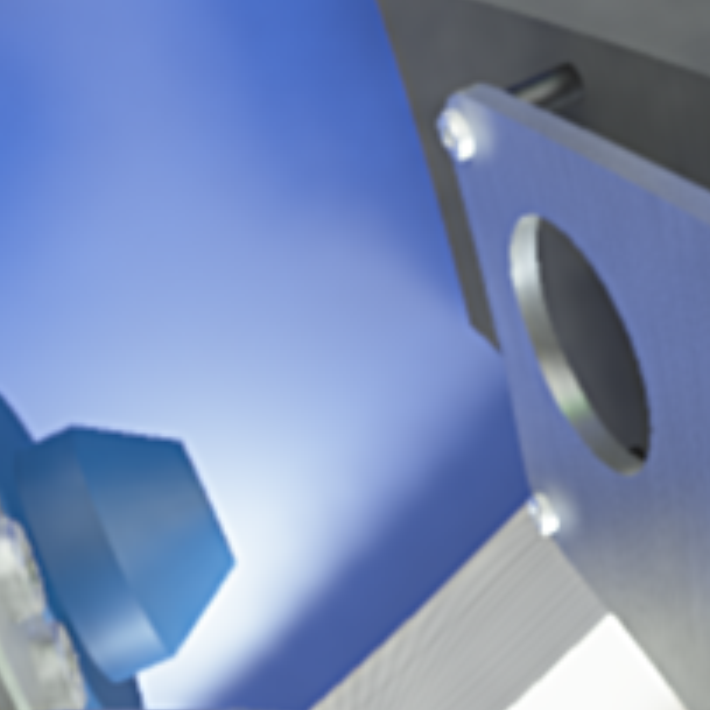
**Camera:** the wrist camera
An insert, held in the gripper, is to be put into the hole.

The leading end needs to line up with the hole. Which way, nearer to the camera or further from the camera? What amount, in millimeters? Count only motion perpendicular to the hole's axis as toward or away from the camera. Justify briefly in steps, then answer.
Leading end at (209, 501), hole at (577, 346)
Gap along the axis ≈ 43.1 mm
Pushed straight in, it lands at (576, 336)
Its miss has a component of 2.4 px nearer to the camera
Scale that way ≈ 3.14 px/mm
Offset = 2.4 / 3.14 = 0.8 mm
Final answer: Further, 0.8 mm

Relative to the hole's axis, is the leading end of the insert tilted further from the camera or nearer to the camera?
Nearer

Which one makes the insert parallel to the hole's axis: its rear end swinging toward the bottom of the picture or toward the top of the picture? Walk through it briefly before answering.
Leading end at (209, 501)
10 mm back along its center line: (121, 541)
If it were straight, that would be at (119, 537)
The difference has a component of 4.9 px toward the bottom of the picture
At about 9.56 px/mm, that's 4.9 / 9.56 = 0.5 mm
Its rear end leans asin(0.5 / 10) = 3° that way, so its leading end points toward the top of the picture
Final answer: Up
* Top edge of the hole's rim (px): (520, 220)
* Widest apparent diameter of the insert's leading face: 136 px
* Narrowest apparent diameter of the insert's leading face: 3 px
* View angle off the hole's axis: 70 degrees
